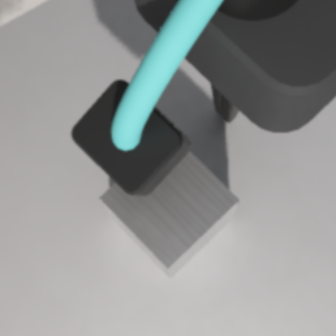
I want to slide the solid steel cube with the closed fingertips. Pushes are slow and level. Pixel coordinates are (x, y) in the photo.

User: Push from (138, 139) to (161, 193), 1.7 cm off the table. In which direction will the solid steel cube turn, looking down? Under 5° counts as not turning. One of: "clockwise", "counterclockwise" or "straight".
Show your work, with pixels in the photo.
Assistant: In the photo, it goes mostly down.
The center of mass is at (170, 209).
The push's line passes through the center of mass.
Pushing down, through the center of mass, slides it with almost no turn.
Answer: straight
